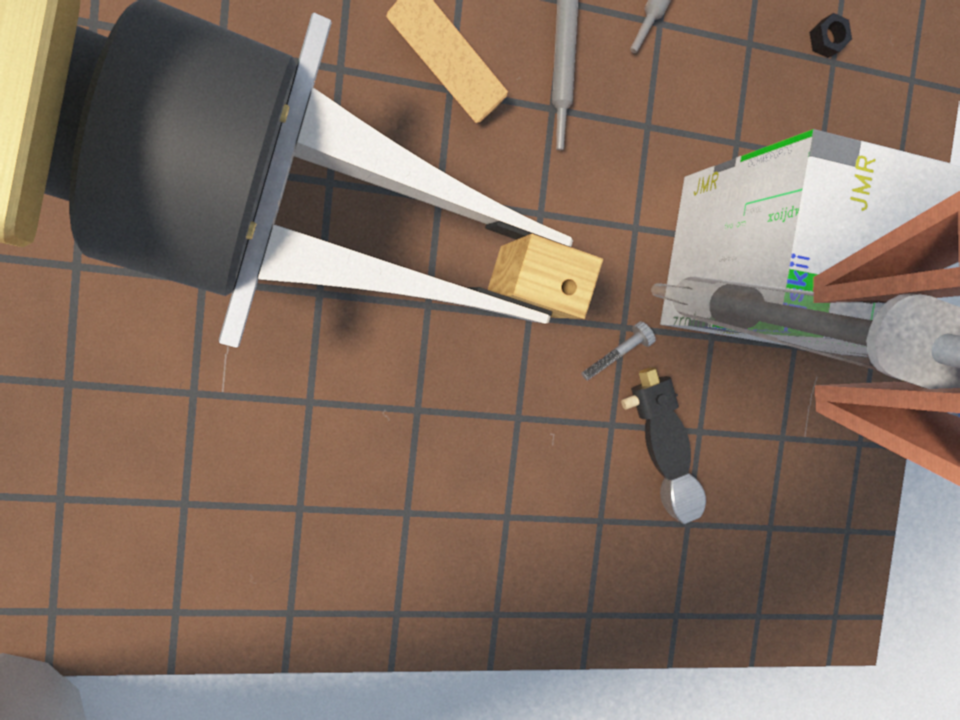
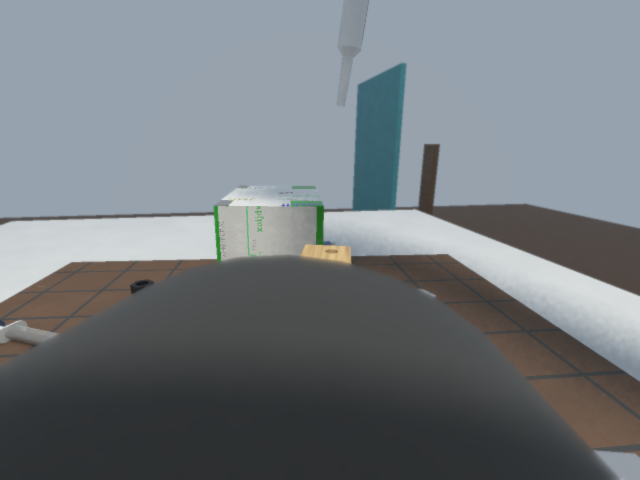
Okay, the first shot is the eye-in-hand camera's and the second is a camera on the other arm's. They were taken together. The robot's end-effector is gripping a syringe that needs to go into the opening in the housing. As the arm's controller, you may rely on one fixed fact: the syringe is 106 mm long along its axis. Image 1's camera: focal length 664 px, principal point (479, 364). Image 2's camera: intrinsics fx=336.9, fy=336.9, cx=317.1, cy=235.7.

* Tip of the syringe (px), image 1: (657, 290)
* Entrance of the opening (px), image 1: (569, 287)
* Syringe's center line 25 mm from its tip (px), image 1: (701, 298)
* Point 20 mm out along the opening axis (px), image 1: (590, 284)
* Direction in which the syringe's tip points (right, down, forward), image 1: [-0.11, -0.19, 0.98]
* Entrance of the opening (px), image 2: (331, 251)
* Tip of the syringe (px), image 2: (340, 106)
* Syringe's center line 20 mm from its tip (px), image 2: (349, 49)
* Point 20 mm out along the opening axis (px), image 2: (332, 206)
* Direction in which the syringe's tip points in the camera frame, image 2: [-0.14, 0.93, 0.34]
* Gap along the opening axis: 60 mm
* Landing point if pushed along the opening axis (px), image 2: (336, 249)
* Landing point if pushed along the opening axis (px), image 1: (575, 295)
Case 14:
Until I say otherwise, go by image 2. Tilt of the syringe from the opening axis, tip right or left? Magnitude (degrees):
7 degrees left
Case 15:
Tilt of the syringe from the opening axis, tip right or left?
Left
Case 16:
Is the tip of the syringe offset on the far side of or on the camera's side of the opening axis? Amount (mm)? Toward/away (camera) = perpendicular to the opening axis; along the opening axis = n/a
3 mm to the far side
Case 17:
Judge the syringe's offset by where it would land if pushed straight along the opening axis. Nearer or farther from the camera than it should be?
farther
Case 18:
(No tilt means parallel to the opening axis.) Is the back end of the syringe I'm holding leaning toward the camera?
Yes.
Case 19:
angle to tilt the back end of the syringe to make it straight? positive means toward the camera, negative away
-4°
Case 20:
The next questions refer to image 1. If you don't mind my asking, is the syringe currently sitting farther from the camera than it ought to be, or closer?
farther
